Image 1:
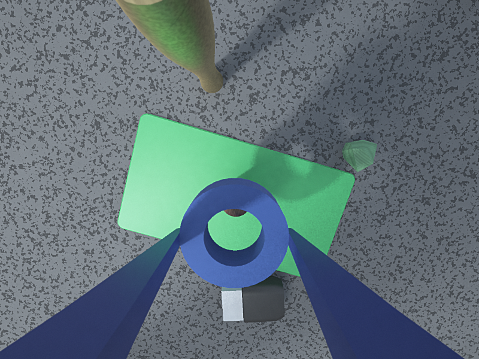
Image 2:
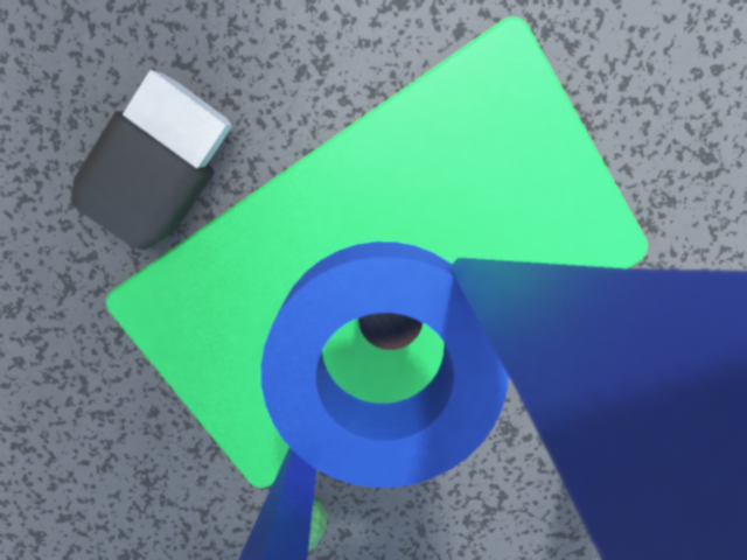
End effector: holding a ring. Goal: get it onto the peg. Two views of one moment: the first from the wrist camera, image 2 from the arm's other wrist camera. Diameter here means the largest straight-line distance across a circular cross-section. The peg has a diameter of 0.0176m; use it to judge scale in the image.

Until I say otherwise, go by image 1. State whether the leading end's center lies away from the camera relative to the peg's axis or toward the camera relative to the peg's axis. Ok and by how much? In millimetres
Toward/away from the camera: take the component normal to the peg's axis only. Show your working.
Image 1: leading end at (234, 225), peg at (235, 202)
Image 2: leading end at (382, 347), peg at (390, 319)
Let g be the gap along the axis, d the offset away from image 1's camera, and s the offset to the right in image 1
s ≈ 0.0 mm
In image 1 it looks 11.1 mm out along the axis: 0.27 g + 0.96 d = 11.1
In image 2 it looks 6.0 mm out along the axis: 0.32 g - 0.73 d + 0.61 s = 6.0
Solving: g = 27.5 mm, d = 3.8 mm
Answer: Away, 3.8 mm
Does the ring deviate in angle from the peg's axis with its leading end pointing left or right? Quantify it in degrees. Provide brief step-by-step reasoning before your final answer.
Leading end at (234, 225)
10 mm back along its center line: (234, 232)
If it were straight, that would be at (234, 232)
The difference has a component of 0.0 px left
At about 2.17 px/mm, that's 0.0 / 2.17 = 0.0 mm
Its back end leans asin(0.0 / 10) = 0° that way
Answer: 0°
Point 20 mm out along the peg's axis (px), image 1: (235, 212)
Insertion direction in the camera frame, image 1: [0.00, -0.18, 0.98]
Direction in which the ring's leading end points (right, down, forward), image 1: [0.00, -0.18, 0.98]
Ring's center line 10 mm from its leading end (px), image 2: (384, 365)
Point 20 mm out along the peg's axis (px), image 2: (394, 346)
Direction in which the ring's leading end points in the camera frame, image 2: [-0.01, -0.25, 0.97]
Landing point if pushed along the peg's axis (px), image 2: (380, 310)
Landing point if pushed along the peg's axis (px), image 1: (235, 209)
